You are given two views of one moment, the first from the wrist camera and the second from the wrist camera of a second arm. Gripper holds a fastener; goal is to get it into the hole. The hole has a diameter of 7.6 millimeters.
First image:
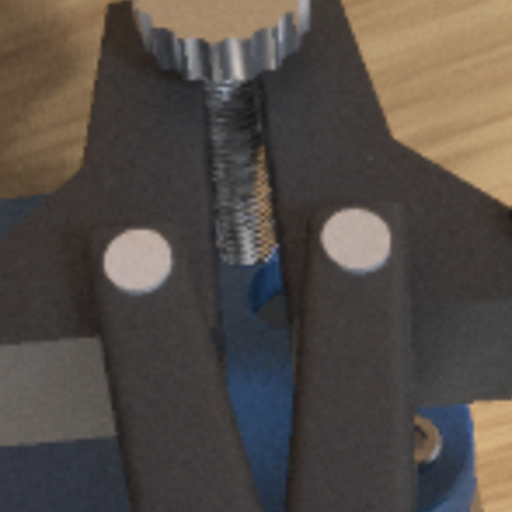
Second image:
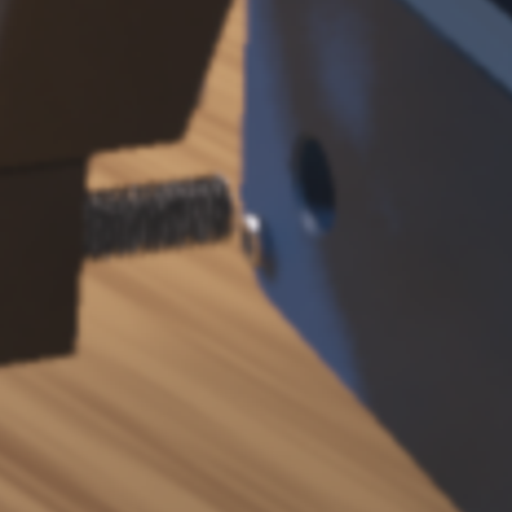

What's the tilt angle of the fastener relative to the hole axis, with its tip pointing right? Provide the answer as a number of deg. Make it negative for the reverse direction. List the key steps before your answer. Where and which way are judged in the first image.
Tip at (246, 241)
30 mm back along its center line: (221, 5)
If it were straight, that would be at (207, 3)
The difference has a component of 14.3 px right
At about 12.24 px/mm, that's 14.3 / 12.24 = 1.2 mm
Its back end leans asin(1.2 / 30) = 2° that way, so its tip points left
So: -2

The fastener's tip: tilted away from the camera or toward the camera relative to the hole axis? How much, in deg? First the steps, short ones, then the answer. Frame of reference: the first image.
If it were straight, the fastener would be seen about 37° from end-on
It's seen about 36° from end-on
Its back end leans 37 - 36 = 1° toward the camera, so its tip points away from the camera
So: away, 1°

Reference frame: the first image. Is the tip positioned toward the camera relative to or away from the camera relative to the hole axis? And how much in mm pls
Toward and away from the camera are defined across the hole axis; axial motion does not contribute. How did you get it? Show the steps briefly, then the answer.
The first image: tip at (246, 241), hole at (286, 289)
The second image: tip at (223, 208), hole at (312, 184)
Let g be the gap along the axis, d the offset away from the first image's camera, and s the offset to the right in the first image
s ≈ -3.0 mm
In the first image it looks 4.4 mm out along the axis: 0.58 g + 0.82 d + 0.02 s = 4.4
In the second image it looks 7.1 mm out along the axis: 0.92 g + 0.17 d + 0.34 s = 7.1
Solving: g = 9.0 mm, d = -0.9 mm
So: toward, 0.9 mm
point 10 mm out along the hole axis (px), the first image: (276, 221)
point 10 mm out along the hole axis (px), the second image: (195, 204)
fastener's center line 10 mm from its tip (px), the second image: (100, 225)
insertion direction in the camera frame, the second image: [0.89, -0.14, 0.44]
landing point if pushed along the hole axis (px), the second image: (328, 190)
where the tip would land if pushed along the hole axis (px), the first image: (256, 301)
